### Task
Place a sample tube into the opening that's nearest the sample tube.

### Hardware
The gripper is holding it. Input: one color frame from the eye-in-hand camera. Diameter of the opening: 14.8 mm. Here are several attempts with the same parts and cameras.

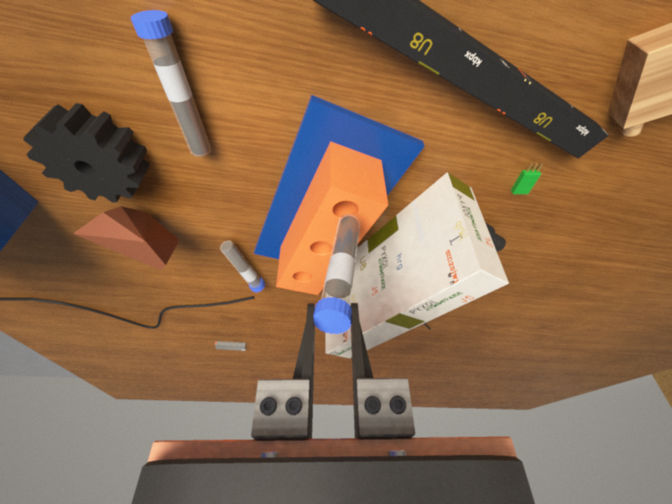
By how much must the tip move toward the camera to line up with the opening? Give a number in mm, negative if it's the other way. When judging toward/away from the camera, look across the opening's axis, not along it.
-0.1
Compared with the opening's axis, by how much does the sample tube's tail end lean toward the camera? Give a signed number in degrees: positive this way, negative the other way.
14
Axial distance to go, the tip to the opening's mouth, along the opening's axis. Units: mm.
9.5 mm

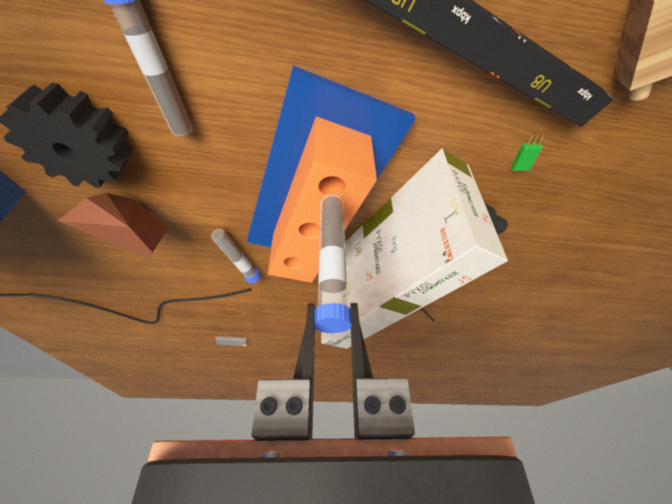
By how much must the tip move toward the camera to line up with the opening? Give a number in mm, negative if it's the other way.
0.0
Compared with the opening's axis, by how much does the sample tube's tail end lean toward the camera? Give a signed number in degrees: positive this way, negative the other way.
0
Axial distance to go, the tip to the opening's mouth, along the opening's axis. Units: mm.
11.2 mm

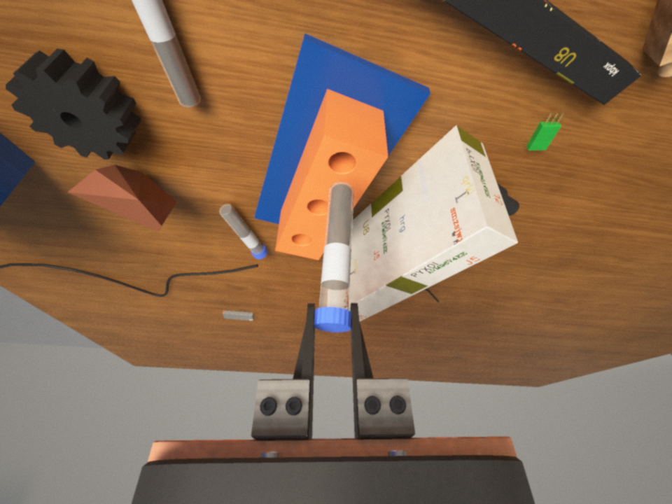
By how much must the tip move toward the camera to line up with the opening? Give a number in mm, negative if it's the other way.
-1.6
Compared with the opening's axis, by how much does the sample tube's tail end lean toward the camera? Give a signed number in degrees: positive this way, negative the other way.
-6
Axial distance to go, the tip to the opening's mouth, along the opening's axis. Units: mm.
20.4 mm

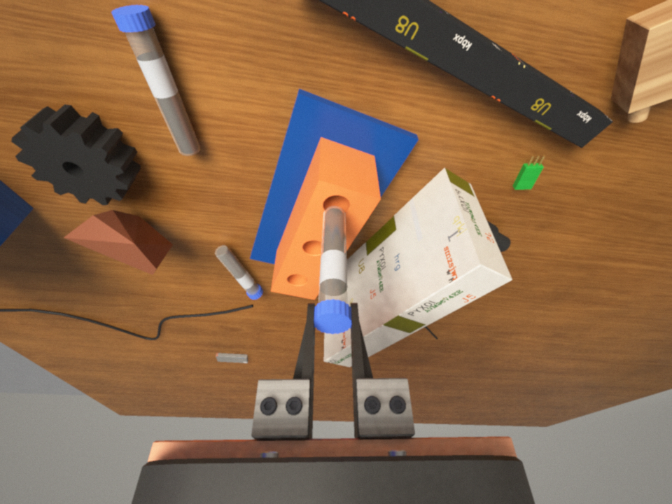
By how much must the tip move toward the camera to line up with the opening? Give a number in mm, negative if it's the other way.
1.6
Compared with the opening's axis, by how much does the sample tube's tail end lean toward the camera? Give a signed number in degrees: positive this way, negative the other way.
6
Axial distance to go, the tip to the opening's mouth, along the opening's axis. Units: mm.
4.8 mm

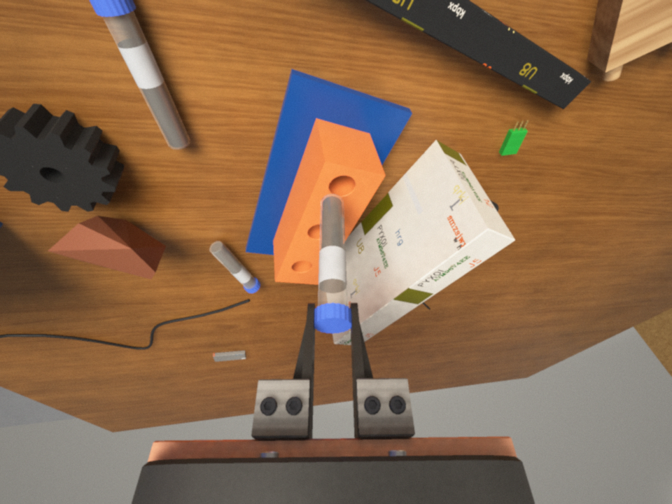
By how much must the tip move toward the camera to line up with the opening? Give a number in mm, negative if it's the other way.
-2.0
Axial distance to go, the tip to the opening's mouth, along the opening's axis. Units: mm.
11.8 mm

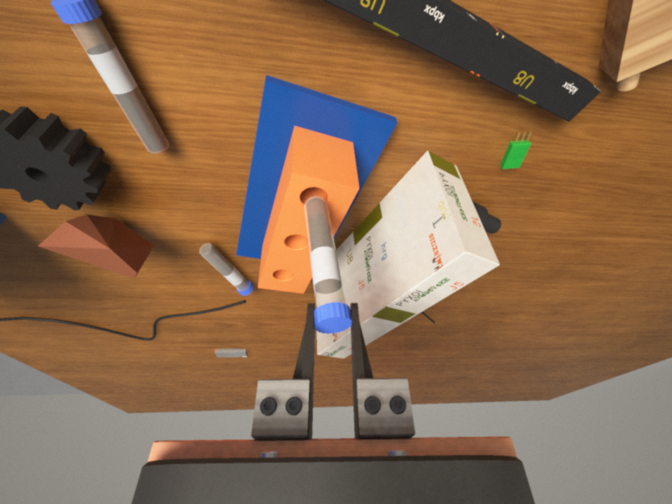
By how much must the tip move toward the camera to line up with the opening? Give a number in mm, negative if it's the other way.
1.4
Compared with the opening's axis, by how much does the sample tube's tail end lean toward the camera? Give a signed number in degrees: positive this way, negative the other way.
1
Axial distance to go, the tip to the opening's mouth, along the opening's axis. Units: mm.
2.8 mm

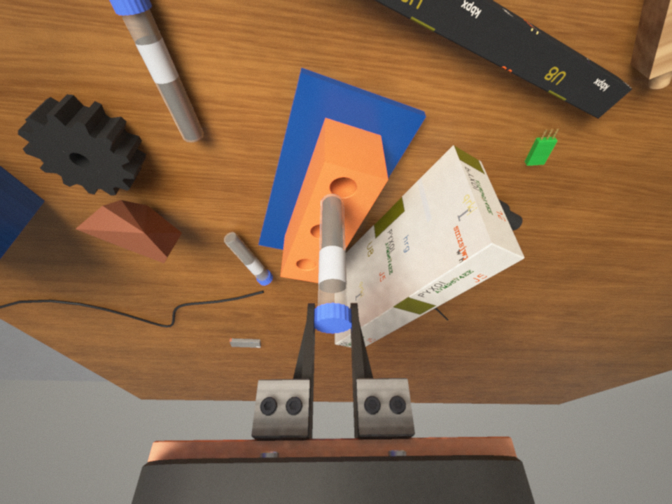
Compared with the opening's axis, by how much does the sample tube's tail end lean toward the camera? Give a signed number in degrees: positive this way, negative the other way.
0
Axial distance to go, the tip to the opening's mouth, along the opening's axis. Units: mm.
10.3 mm
